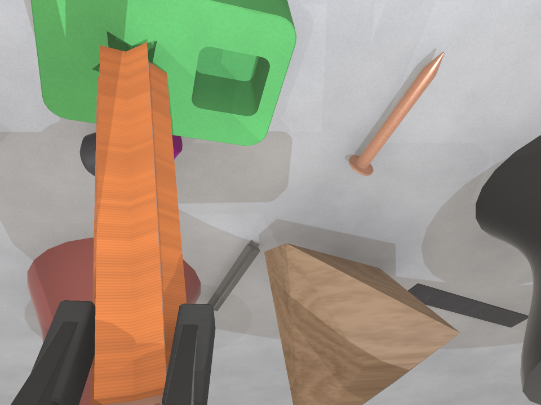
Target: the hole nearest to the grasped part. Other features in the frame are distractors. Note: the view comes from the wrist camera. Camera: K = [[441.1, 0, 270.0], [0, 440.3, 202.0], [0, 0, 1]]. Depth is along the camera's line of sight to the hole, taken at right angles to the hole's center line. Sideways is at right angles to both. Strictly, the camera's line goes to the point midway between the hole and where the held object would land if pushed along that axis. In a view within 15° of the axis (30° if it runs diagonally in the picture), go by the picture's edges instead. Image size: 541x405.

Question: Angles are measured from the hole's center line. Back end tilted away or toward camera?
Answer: away
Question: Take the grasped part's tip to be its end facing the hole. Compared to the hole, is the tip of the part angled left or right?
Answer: Left.
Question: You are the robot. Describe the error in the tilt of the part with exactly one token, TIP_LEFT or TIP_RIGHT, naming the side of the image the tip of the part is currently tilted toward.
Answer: TIP_LEFT
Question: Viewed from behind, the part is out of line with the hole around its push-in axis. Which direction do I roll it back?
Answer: Clockwise
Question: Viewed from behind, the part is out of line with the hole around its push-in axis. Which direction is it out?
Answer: Counterclockwise
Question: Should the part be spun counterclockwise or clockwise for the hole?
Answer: Clockwise
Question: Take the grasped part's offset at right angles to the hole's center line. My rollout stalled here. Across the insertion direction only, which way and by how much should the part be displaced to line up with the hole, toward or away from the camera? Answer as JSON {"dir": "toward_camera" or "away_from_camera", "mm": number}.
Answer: {"dir": "away_from_camera", "mm": 1.3}
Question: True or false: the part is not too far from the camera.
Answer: True
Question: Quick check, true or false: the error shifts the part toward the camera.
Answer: True
